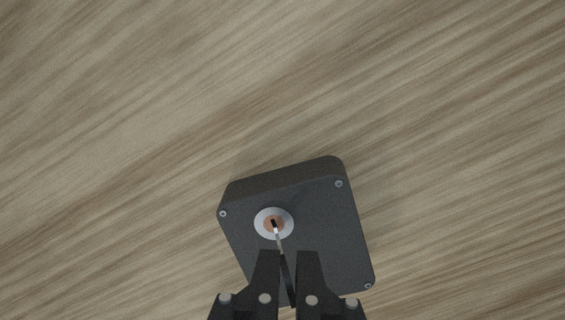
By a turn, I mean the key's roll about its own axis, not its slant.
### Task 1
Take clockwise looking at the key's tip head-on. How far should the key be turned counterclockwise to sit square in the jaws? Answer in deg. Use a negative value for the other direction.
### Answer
11.3
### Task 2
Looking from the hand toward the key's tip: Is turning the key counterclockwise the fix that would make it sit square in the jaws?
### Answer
No
